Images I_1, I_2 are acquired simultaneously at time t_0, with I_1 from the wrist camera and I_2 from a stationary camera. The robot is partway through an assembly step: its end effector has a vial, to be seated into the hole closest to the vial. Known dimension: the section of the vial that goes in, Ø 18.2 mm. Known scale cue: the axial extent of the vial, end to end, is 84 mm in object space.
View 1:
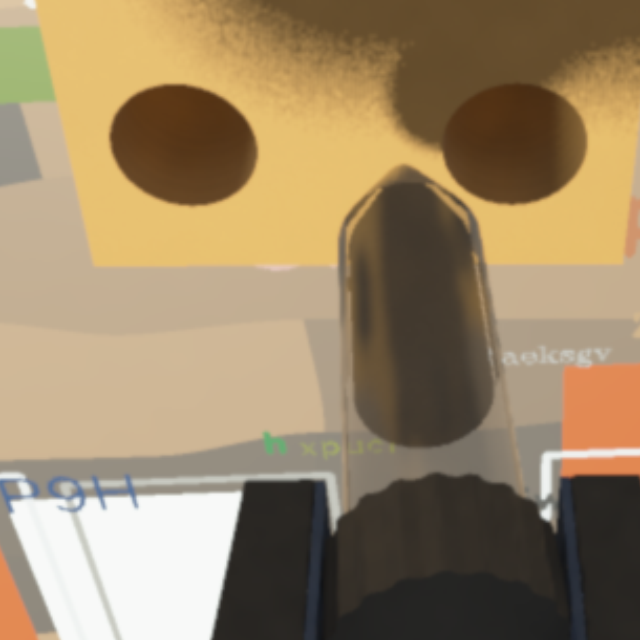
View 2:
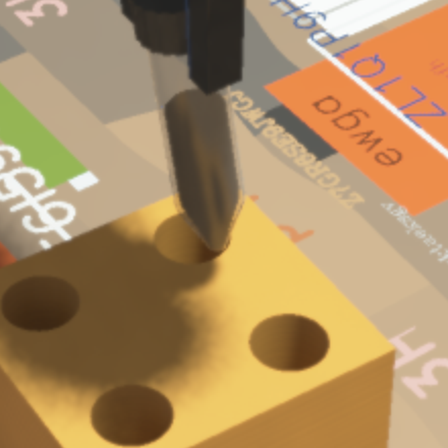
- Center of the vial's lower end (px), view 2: [217, 245]
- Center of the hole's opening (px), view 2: [192, 237]
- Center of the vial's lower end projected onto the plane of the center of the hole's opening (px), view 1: [404, 135]
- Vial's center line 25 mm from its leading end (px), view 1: [413, 284]
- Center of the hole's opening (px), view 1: [514, 146]
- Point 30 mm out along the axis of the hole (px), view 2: [191, 152]
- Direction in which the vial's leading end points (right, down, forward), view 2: [0.13, 0.73, 0.67]
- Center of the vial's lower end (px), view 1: [403, 178]
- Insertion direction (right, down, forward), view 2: [0.01, 0.74, 0.68]
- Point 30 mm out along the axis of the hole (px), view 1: [525, 284]
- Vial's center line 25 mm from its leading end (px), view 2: [205, 173]

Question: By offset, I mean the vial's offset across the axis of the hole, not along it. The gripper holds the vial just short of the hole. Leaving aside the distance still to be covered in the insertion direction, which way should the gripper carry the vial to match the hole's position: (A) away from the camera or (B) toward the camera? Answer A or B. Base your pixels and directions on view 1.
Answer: A
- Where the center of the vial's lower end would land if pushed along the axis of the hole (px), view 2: [217, 274]

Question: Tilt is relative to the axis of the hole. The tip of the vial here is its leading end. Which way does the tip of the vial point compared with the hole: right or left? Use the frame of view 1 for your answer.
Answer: Left

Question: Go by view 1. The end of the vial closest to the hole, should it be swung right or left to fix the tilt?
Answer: It should be swung right.

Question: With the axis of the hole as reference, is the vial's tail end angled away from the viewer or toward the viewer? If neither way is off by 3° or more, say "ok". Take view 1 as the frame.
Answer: Toward

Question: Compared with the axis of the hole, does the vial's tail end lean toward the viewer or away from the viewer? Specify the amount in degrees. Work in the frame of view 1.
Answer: 5.6° toward

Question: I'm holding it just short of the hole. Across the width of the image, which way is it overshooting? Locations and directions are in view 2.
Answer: To the right.
